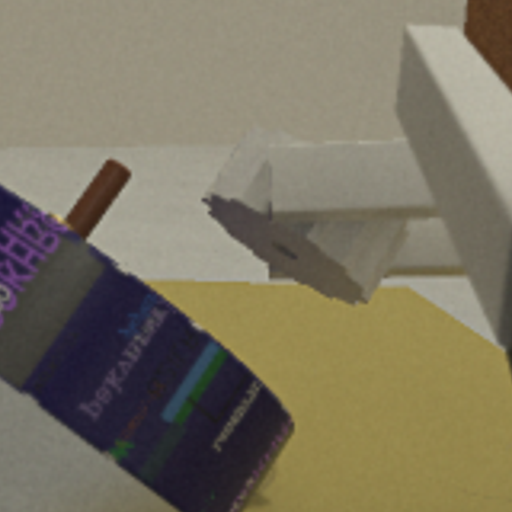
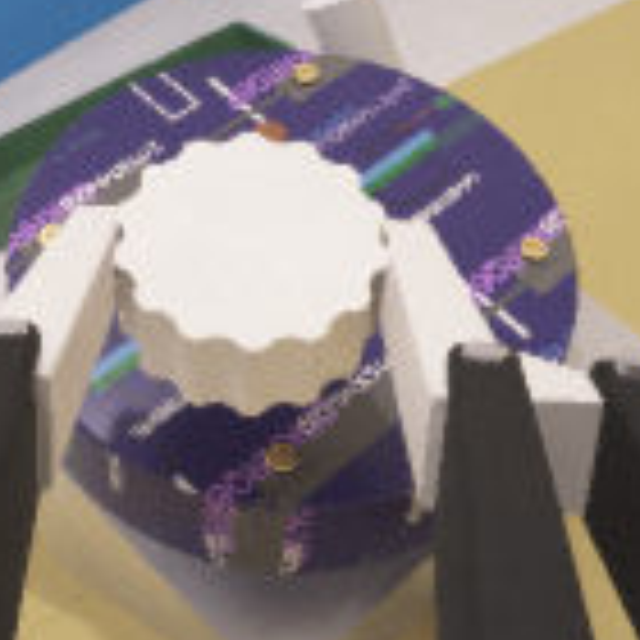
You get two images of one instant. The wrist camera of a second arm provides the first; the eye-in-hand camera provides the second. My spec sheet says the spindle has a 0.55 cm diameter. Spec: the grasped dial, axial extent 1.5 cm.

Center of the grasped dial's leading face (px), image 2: [248, 303]
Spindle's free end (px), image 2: [270, 132]
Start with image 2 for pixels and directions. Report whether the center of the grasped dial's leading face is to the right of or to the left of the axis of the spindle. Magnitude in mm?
1.9 mm left
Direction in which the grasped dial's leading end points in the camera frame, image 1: [-0.55, 0.79, -0.26]
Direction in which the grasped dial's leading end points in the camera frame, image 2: [-0.03, 0.59, 0.80]
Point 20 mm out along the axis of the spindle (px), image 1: [180, 82]
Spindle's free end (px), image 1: [120, 166]
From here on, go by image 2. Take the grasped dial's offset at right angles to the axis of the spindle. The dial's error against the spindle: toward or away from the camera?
Toward
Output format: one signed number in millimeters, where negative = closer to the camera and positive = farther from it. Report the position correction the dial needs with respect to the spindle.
34.2
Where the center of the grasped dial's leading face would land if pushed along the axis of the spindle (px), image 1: [276, 261]
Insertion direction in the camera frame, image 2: [-0.03, 0.58, 0.81]
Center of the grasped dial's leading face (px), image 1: [283, 250]
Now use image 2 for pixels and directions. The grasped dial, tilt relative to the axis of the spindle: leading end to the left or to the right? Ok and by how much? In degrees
0°
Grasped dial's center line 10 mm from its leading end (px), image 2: [250, 257]
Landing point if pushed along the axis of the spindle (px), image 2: [248, 314]
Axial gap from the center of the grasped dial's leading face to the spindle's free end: 2.5 mm
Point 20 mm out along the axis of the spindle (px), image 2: [275, 35]
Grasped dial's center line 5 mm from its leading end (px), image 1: [298, 227]
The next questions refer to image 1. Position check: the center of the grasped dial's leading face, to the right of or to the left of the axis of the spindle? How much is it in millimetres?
33.3 mm right
